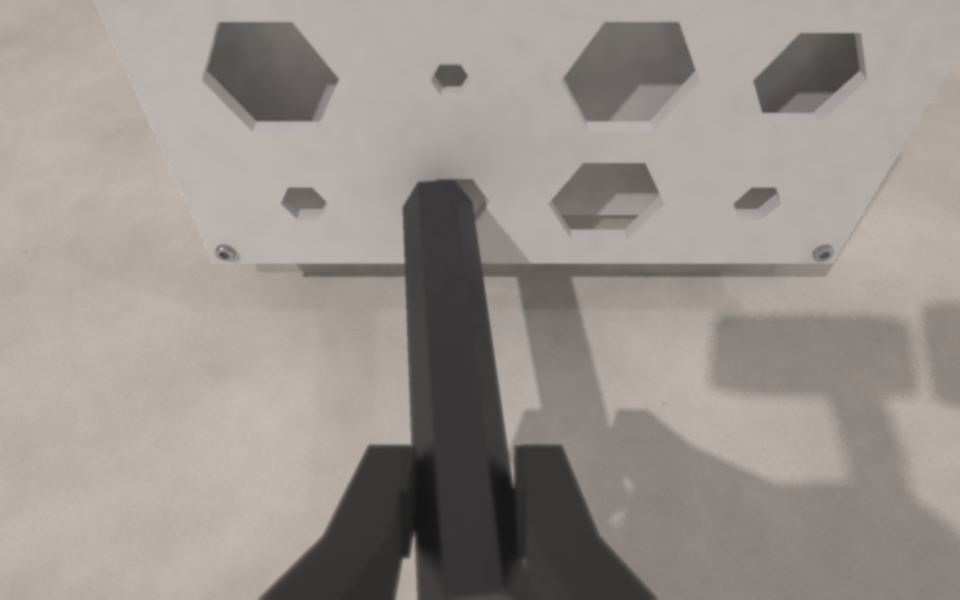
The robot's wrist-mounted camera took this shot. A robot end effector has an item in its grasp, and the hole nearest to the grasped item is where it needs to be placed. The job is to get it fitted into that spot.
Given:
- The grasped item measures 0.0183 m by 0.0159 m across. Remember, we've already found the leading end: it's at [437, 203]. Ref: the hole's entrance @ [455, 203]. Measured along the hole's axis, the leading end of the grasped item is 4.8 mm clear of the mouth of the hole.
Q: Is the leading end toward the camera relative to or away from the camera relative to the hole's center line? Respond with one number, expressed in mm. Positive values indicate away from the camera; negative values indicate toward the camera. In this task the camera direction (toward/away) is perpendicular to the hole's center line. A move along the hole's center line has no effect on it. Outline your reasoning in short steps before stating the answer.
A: Leading end at [437, 203], hole at [455, 203]
Gap along the axis ≈ 4.8 mm
Pushed straight in, it lands at [438, 191]
Its miss has a component of 11.6 px toward the camera
Scale that way ≈ 2.87 px/mm
Offset = 11.6 / 2.87 = 4.0 mm
Final answer: -4.0
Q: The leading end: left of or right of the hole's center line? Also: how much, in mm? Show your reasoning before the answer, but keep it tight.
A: Leading end at [437, 203], hole at [455, 203]
Gap along the axis ≈ 4.8 mm
Pushed straight in, it lands at [438, 191]
Its miss has a component of 17.8 px left
Scale that way ≈ 3.73 px/mm
Offset = 17.8 / 3.73 = 4.8 mm
Final answer: Left, 4.8 mm
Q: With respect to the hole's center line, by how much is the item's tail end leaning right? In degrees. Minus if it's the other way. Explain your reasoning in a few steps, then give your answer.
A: Leading end at [437, 203]
50 mm back along its center line: [451, 360]
If it were straight, that would be at [427, 360]
The difference has a component of 24.4 px right
At about 4.75 px/mm, that's 24.4 / 4.75 = 5.1 mm
Its tail end leans asin(5.1 / 50) = 6° that way, so its leading end points left
Final answer: 6
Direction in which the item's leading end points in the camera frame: [-0.10, -0.76, 0.64]
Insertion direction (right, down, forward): [0.00, -0.76, 0.65]
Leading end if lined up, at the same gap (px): [454, 215]
